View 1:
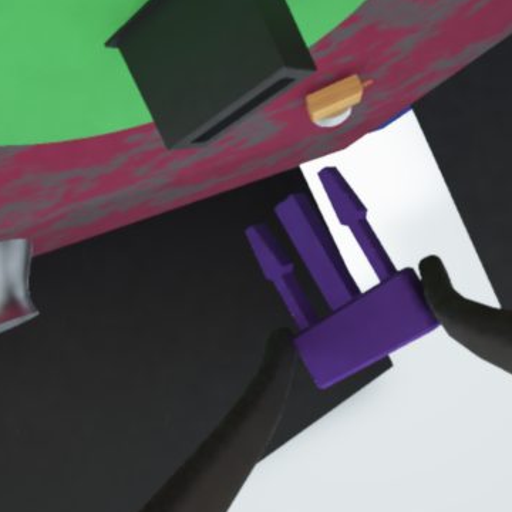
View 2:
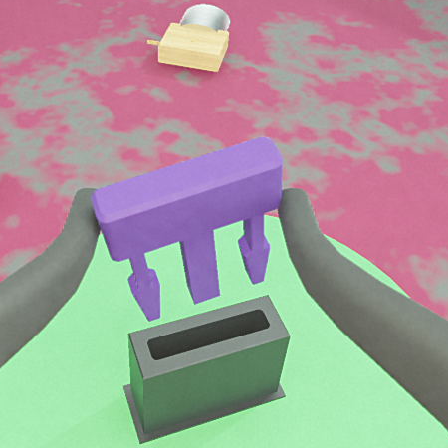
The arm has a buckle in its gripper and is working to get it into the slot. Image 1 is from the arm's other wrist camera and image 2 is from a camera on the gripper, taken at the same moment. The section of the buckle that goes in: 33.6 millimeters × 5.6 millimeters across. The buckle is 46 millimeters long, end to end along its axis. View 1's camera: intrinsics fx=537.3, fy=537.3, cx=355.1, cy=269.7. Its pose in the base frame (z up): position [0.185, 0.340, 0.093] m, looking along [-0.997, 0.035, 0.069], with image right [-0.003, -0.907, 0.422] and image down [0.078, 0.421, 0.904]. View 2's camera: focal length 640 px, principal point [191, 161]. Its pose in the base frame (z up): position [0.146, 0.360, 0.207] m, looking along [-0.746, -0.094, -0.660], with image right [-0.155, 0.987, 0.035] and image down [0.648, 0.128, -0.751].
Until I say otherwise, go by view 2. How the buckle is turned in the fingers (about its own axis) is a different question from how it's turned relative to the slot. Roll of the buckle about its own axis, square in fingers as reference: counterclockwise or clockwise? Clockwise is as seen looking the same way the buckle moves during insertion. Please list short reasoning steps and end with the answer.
Across its leading end, its midline runs from [145, 312] to [260, 271]
Square in the fingers, that would run from [142, 294] to [265, 289]
So it's rolled about 19° counterclockwise
Answer: counterclockwise
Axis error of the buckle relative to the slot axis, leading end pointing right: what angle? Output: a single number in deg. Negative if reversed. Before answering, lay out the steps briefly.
Leading end at [203, 291]
30 mm back along its center line: [193, 221]
If it were straight, that would be at [210, 205]
The difference has a component of 14.9 px left
At about 4.7 px/mm, that's 14.9 / 4.7 = 3.2 mm
Its tail end leans asin(3.2 / 30) = 6° that way, so its leading end points right
Answer: 6
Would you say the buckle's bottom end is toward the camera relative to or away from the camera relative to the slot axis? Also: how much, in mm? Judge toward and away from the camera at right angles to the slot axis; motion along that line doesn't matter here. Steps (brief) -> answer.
View 2: leading end at [203, 291], slot at [209, 333]
View 1: leading end at [288, 199], slot at [240, 112]
Let g be the gap along the axis, d the offset away from view 2's camera, and s the offset to the right in view 2
s ≈ -2.5 mm
In view 2 it looks 9.8 mm out along the axis: 0.56 g + 0.83 d + 0.01 s = 9.8
In view 1 it looks 23.6 mm out along the axis: 0.96 g + 0.27 d + 0.04 s = 23.6
Solving: g = 26.4 mm, d = -5.9 mm
Answer: 5.9 mm toward
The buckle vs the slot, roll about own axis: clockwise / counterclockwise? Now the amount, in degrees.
1° clockwise
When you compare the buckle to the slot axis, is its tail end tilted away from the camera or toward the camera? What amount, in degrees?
9° toward
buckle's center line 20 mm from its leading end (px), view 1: [328, 268]
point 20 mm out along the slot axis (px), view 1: [274, 182]
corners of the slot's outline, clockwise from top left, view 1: [188, 143], [282, 77], [297, 78], [205, 142]
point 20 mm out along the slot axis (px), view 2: [213, 289]
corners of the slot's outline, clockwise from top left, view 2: [146, 340], [261, 307], [271, 327], [153, 361]
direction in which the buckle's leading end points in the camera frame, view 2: [0.08, 0.65, 0.76]
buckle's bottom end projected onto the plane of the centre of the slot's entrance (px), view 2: [199, 350]
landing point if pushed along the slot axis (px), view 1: [243, 103]
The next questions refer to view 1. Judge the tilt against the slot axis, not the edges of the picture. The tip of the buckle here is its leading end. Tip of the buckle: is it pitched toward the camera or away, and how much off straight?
Away, 10°
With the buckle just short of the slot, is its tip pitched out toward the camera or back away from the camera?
Back away from the camera
